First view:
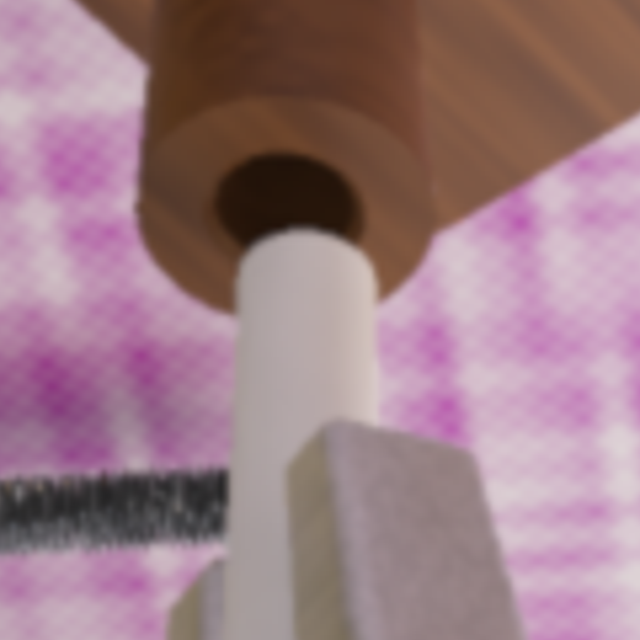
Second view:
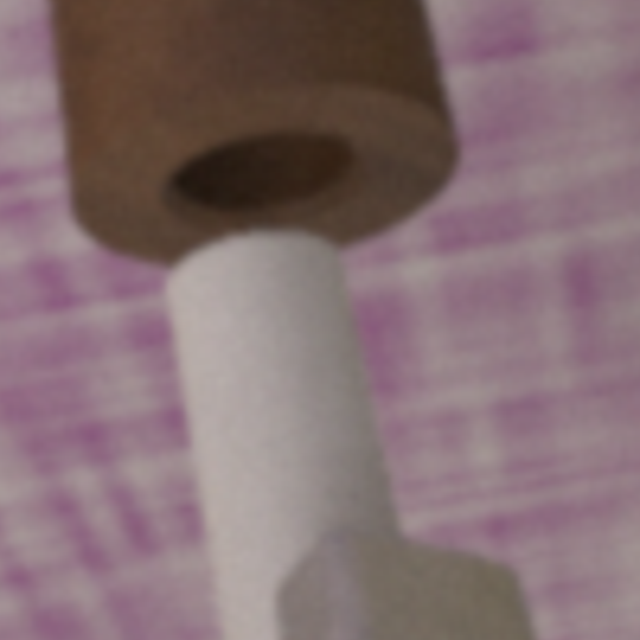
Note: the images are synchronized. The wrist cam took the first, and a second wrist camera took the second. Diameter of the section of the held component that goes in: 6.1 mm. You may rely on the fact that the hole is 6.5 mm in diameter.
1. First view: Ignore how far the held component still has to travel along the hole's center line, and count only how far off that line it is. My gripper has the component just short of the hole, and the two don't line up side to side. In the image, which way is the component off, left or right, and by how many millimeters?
Right, 1.0 mm
